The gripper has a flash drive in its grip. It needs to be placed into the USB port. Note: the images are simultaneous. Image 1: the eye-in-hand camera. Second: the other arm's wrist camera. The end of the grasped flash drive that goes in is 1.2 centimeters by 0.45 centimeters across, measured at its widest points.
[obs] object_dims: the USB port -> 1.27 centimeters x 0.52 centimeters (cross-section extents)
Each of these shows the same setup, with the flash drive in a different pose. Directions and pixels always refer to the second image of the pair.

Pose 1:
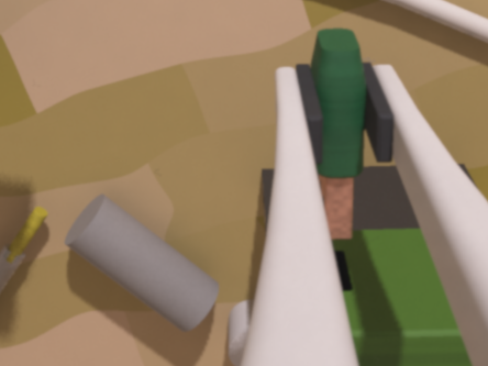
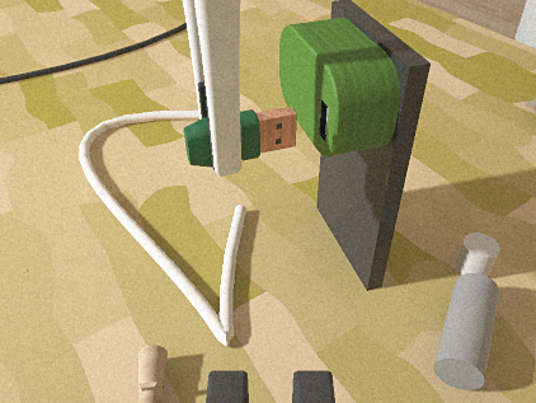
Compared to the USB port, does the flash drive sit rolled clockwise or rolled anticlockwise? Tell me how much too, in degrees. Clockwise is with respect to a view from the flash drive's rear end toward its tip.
0 degrees
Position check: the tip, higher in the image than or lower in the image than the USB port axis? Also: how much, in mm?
0.0 mm
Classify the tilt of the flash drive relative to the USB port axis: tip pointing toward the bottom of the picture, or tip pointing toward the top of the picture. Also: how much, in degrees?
0 degrees
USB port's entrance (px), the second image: (323, 121)

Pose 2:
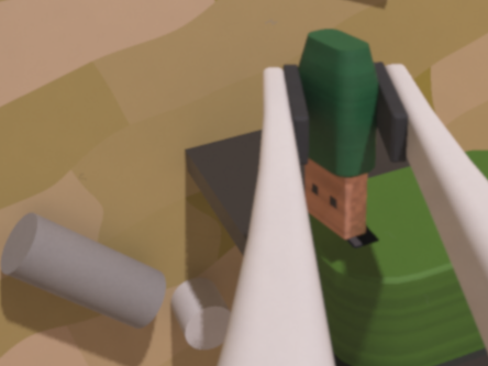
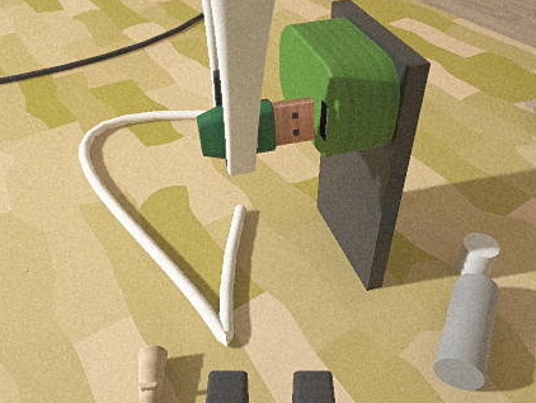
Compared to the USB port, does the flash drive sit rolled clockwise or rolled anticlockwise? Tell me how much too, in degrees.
10 degrees anticlockwise
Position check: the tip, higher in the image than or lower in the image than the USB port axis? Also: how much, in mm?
1.5 mm higher
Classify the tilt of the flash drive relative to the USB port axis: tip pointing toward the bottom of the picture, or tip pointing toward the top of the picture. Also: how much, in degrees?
1 degree down
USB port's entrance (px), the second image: (323, 121)

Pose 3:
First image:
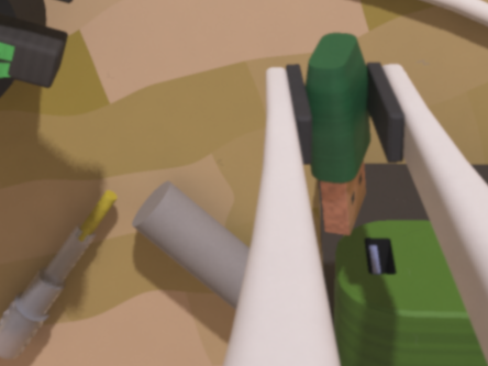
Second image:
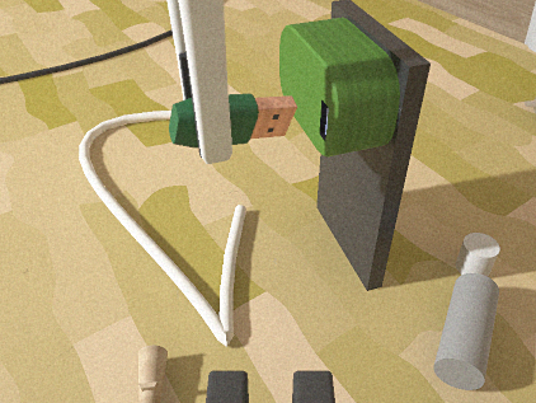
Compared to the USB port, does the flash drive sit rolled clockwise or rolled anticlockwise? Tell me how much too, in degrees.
17 degrees clockwise
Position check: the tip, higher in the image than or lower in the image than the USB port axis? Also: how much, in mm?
3.3 mm higher
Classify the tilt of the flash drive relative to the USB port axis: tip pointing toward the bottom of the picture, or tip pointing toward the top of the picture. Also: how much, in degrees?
5 degrees down
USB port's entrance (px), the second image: (323, 121)
